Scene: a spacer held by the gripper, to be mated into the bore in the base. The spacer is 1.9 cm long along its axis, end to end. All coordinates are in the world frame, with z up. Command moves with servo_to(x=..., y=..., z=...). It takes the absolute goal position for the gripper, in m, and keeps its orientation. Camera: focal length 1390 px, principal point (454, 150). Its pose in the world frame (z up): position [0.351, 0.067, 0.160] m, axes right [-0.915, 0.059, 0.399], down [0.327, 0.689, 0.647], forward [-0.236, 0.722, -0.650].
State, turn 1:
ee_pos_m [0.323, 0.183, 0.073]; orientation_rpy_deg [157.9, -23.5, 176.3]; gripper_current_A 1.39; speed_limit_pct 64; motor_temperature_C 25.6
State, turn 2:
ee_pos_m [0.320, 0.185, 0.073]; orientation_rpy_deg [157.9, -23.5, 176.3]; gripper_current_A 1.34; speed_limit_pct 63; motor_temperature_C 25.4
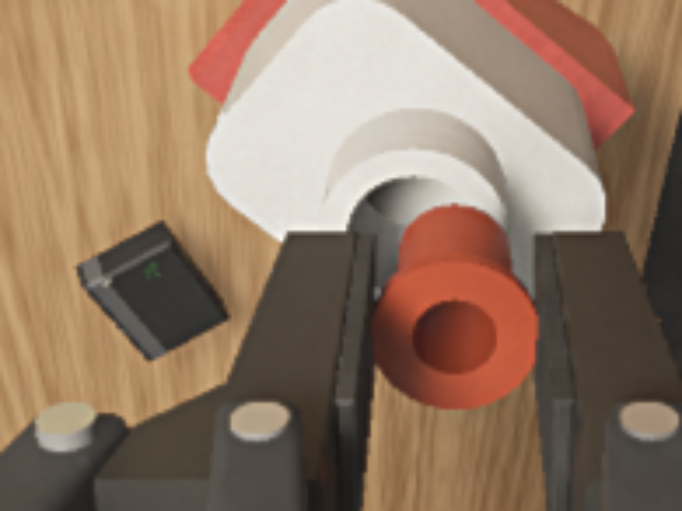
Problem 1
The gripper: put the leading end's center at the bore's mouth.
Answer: servo_to(x=0.323, y=0.188, z=0.066)

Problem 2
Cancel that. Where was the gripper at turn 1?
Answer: [0.323, 0.183, 0.073]

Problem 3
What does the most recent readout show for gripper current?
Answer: 1.34 A
